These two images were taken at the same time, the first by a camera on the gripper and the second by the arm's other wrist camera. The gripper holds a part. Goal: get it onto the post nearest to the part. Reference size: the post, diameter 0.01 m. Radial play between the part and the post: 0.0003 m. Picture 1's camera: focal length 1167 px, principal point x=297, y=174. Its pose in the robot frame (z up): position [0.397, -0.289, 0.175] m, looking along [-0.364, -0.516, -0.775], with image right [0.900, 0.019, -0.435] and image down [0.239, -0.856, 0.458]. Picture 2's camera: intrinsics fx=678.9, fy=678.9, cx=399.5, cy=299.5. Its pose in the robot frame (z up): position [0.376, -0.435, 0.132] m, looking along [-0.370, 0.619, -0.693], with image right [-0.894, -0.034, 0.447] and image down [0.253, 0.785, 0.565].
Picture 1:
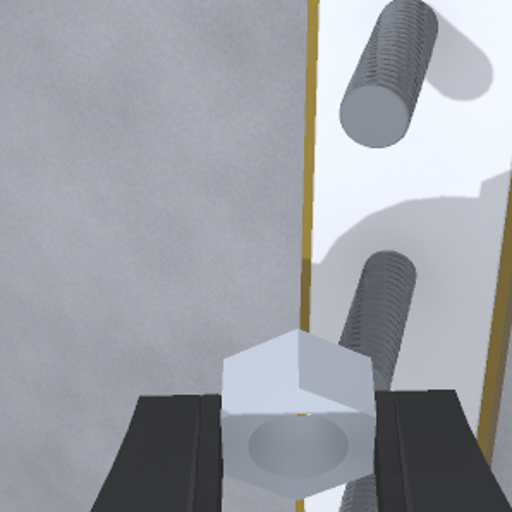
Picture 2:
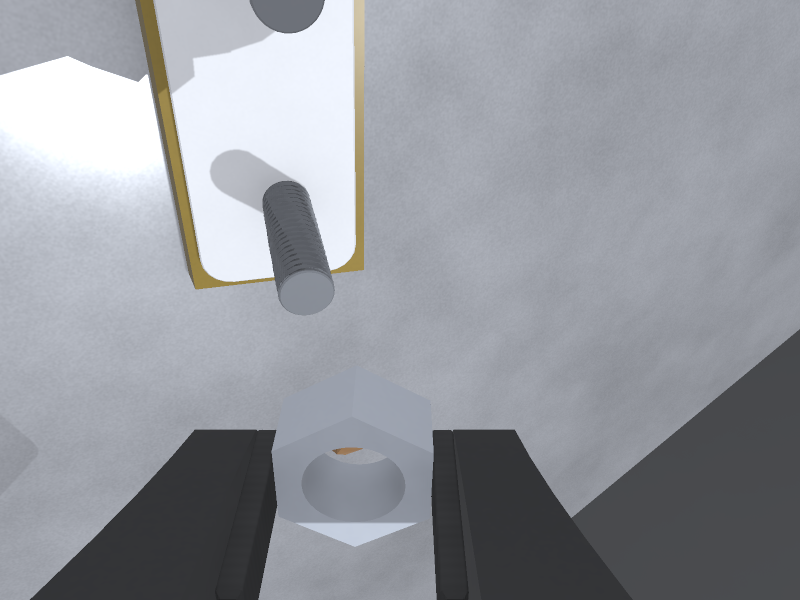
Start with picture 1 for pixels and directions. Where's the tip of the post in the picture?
x=373, y=118
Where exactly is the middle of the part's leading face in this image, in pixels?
x=297, y=385
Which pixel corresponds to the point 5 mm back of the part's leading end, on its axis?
x=297, y=420
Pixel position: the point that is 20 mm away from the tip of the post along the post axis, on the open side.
x=345, y=194
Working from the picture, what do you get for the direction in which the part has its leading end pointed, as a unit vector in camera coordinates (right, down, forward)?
[-0.01, -0.62, 0.78]
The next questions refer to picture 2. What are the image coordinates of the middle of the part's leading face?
x=357, y=429
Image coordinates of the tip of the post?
x=307, y=294
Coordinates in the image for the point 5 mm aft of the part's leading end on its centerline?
x=355, y=461
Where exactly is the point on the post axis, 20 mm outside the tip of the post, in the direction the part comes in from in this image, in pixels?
x=325, y=375
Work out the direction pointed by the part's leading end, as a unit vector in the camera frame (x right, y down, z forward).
[0.00, -0.51, 0.86]
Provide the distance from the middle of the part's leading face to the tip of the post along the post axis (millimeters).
41.5 mm
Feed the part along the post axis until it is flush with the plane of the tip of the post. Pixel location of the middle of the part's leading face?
x=307, y=234
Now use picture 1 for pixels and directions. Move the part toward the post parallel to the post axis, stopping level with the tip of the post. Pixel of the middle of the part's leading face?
x=364, y=193
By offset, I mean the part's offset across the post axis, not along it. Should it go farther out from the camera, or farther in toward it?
Farther in toward the camera, 11.8 mm.
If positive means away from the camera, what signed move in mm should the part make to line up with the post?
-11.8 mm
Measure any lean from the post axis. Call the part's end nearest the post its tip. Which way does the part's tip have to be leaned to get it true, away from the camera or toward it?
Away
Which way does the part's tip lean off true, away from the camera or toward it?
Toward
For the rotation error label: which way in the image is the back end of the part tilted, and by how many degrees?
Right, 15°
